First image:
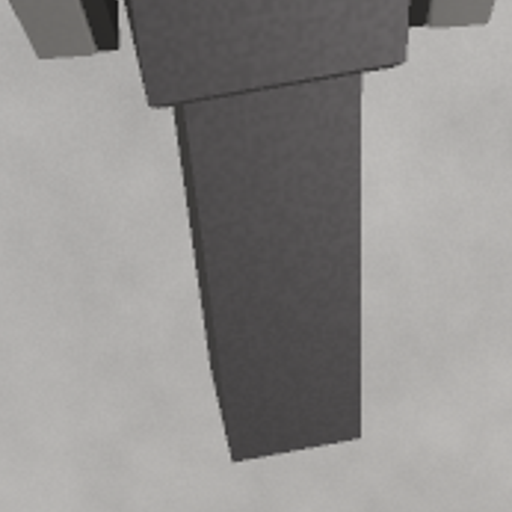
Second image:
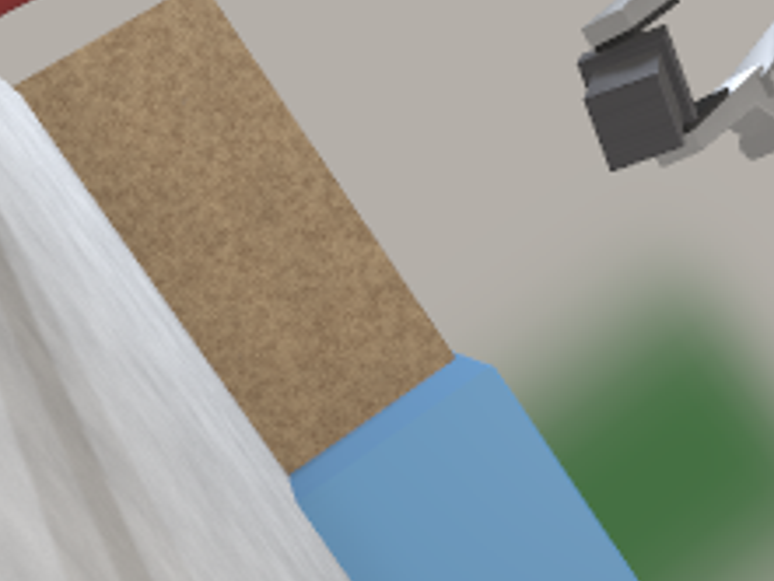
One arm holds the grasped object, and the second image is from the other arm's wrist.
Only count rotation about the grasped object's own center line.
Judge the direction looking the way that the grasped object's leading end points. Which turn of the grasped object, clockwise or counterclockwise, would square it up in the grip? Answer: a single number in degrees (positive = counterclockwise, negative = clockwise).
-9.7

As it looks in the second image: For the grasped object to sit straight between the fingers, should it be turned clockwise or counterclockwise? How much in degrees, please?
counterclockwise, 9.7°

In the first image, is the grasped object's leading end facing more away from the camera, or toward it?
away

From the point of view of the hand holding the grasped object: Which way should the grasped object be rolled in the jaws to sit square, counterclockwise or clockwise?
clockwise

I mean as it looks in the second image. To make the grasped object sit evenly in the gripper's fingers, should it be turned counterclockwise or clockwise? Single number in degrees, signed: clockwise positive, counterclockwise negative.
-9.7
